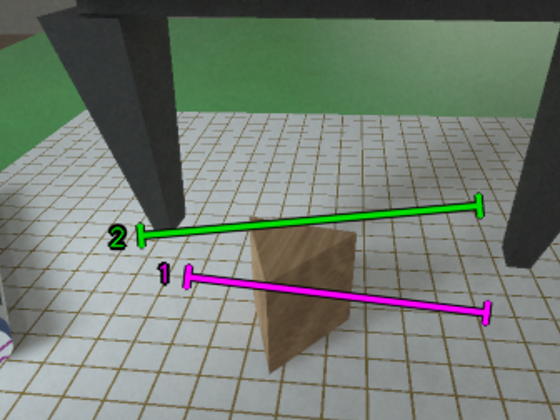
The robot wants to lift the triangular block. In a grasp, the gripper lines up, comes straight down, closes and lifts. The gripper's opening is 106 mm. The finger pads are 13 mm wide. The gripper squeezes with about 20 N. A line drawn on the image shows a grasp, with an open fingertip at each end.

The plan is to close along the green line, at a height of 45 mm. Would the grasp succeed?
No.
